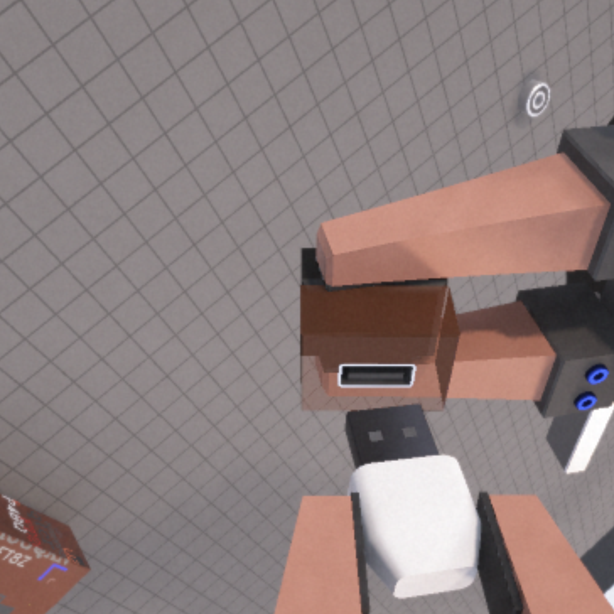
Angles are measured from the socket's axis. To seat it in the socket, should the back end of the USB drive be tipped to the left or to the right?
left

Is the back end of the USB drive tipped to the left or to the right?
right

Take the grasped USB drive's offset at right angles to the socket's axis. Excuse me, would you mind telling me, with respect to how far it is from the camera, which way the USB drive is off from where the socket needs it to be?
Too near the camera

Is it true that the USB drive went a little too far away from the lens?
No

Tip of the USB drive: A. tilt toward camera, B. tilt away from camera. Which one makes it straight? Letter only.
B

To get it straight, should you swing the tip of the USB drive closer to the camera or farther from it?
farther

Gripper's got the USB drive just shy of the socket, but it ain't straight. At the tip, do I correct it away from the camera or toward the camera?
Away
